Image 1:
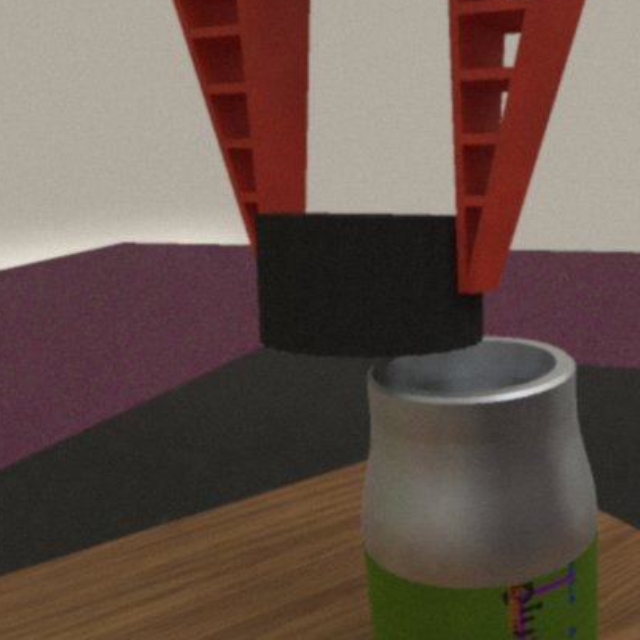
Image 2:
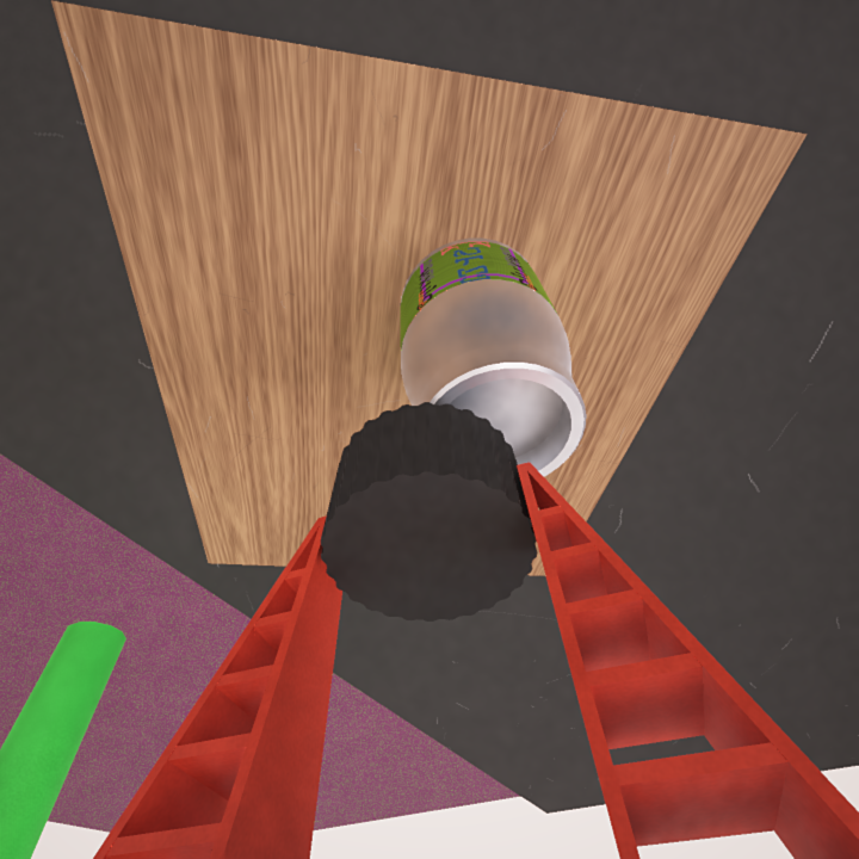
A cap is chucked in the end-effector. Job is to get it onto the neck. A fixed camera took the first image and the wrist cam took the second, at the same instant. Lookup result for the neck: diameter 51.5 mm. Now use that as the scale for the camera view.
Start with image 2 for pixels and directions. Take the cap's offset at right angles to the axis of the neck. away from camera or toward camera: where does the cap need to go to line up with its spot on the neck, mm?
toward camera, 8.3 mm
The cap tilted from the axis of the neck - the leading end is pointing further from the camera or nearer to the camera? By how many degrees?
Further, 7 degrees
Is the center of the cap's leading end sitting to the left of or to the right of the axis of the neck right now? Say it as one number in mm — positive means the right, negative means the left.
-24.6
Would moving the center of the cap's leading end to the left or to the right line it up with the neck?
Right
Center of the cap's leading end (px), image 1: [373, 338]
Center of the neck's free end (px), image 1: [471, 364]
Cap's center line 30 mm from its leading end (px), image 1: [371, 218]
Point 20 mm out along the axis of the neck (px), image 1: [466, 284]
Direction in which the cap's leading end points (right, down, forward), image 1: [-0.02, 0.98, 0.20]
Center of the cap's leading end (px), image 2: [428, 479]
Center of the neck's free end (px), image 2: [502, 435]
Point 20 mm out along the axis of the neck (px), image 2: [514, 484]
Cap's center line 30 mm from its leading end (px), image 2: [428, 553]
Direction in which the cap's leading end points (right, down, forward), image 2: [-0.01, -0.56, 0.83]
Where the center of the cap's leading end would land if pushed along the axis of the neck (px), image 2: [427, 466]
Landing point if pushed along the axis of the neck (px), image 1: [375, 359]
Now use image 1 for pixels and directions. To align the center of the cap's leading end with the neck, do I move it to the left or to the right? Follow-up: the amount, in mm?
Right, 23.8 mm
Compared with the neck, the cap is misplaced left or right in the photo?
Left
